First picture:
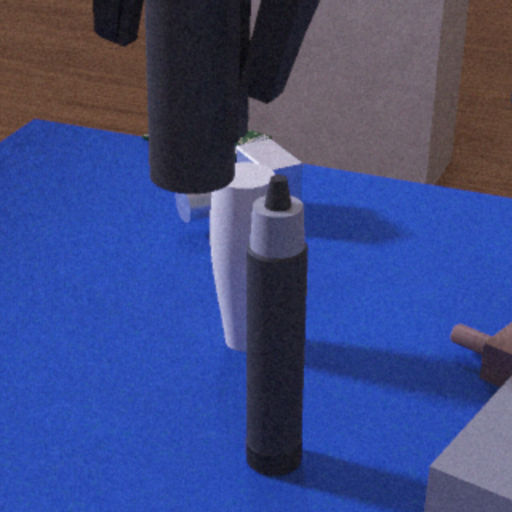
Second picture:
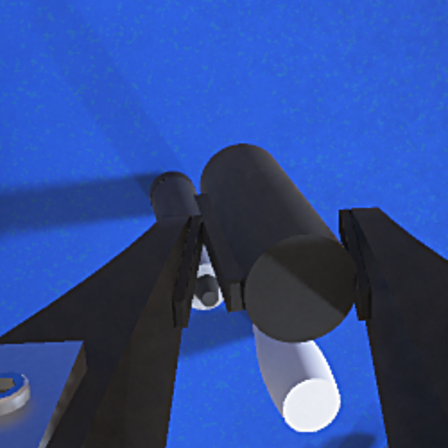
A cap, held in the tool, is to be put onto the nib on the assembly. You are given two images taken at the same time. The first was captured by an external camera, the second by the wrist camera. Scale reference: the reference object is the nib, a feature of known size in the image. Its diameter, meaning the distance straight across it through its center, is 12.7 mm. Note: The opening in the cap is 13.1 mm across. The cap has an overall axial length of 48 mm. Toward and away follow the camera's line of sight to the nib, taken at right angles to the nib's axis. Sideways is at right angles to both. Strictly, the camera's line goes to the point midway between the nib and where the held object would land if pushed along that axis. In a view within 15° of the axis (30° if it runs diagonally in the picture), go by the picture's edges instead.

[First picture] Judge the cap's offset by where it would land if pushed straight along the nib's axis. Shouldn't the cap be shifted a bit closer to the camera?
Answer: No
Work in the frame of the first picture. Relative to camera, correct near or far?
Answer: Far
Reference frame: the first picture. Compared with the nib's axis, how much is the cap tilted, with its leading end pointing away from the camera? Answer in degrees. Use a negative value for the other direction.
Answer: -1
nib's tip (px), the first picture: (278, 178)
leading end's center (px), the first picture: (192, 176)
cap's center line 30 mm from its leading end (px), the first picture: (191, 24)
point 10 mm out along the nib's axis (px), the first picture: (279, 135)
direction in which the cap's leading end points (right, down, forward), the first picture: [-0.01, 0.83, 0.56]
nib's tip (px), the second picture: (210, 299)
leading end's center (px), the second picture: (241, 183)
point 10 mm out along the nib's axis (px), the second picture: (217, 320)
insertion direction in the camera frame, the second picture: [-0.25, -0.22, 0.94]
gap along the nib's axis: 12.1 mm
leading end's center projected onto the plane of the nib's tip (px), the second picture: (230, 167)
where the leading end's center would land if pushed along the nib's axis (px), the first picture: (193, 231)
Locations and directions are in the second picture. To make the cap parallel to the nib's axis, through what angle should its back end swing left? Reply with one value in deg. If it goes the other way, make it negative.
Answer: -1
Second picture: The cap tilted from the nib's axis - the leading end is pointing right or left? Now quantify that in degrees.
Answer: right, 1°
